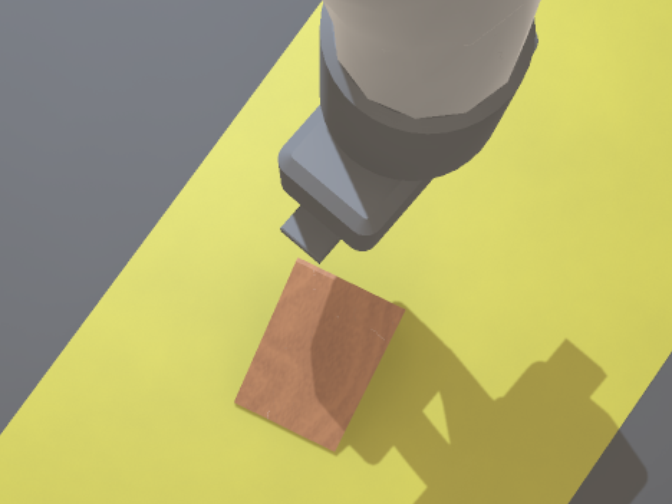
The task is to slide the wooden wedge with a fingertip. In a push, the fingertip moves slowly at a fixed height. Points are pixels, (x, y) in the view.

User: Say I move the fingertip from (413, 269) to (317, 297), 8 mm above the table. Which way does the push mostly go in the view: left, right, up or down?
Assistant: left

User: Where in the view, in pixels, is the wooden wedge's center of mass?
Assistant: (326, 339)

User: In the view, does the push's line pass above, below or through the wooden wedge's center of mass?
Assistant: Above it

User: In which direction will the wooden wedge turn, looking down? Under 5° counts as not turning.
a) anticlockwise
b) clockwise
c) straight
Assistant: a
